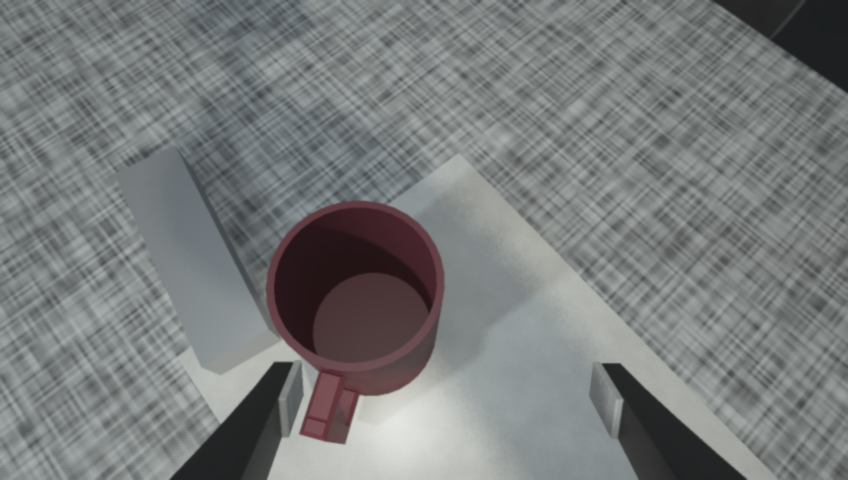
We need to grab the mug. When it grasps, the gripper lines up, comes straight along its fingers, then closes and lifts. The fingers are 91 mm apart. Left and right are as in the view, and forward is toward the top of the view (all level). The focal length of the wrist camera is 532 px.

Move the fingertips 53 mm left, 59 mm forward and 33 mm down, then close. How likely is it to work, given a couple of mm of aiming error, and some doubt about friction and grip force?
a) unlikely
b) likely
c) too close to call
a
